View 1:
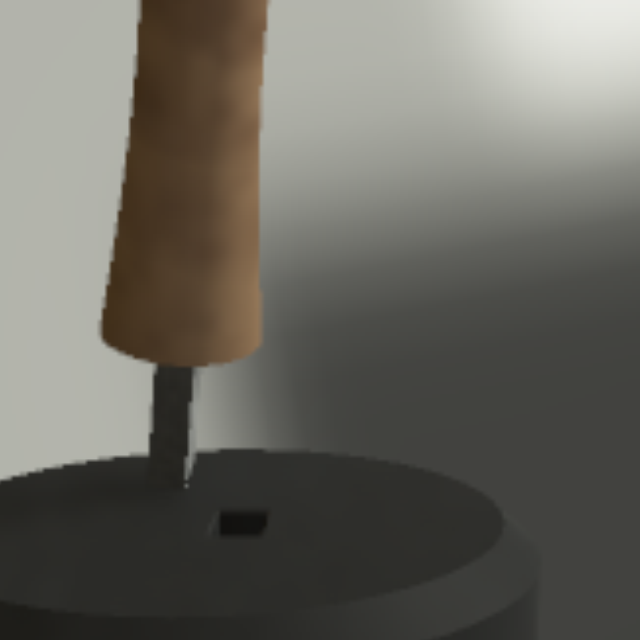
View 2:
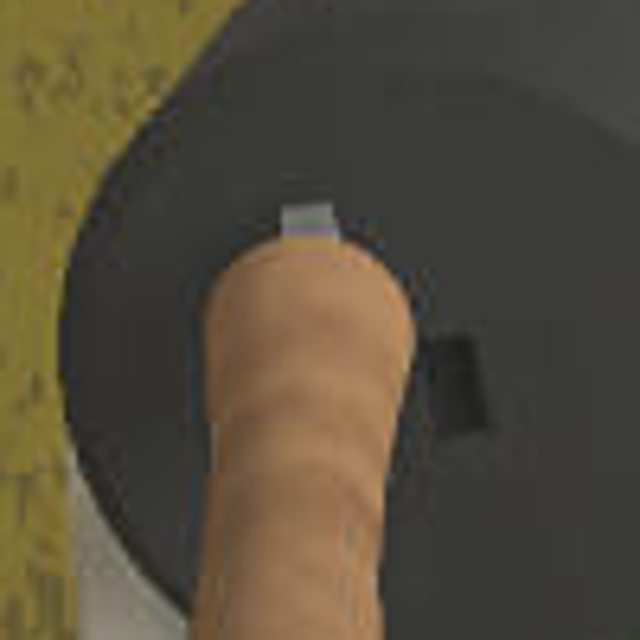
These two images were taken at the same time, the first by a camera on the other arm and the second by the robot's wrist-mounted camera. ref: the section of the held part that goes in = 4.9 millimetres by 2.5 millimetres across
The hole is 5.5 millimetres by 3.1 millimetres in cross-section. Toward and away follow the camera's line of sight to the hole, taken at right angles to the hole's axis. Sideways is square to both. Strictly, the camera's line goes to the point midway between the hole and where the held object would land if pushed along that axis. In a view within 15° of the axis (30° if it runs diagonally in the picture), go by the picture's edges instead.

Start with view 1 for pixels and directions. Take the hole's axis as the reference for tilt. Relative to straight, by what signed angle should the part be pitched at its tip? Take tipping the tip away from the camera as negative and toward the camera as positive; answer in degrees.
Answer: +10°

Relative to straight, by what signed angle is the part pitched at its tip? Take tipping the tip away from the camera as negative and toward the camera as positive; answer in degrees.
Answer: -10°

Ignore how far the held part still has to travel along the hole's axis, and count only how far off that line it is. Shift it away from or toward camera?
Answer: Toward

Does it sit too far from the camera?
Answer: Yes.

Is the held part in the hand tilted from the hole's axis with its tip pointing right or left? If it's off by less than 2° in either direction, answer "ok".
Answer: Left

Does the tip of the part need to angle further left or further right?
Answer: Further right

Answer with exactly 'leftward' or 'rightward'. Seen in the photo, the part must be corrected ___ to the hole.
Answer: rightward

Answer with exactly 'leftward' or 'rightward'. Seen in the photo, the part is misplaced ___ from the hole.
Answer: leftward
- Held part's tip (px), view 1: (171, 473)
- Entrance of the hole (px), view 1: (239, 521)
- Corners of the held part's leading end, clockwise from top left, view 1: (157, 456), (194, 460), (184, 490), (146, 486)
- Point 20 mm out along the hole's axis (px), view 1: (232, 200)
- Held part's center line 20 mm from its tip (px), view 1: (191, 183)
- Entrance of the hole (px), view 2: (452, 388)
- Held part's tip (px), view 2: (316, 244)
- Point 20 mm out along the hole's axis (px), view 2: (392, 544)
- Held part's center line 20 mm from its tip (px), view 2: (301, 439)
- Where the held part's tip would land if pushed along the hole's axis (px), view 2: (319, 240)
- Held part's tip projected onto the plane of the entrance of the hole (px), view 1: (171, 482)
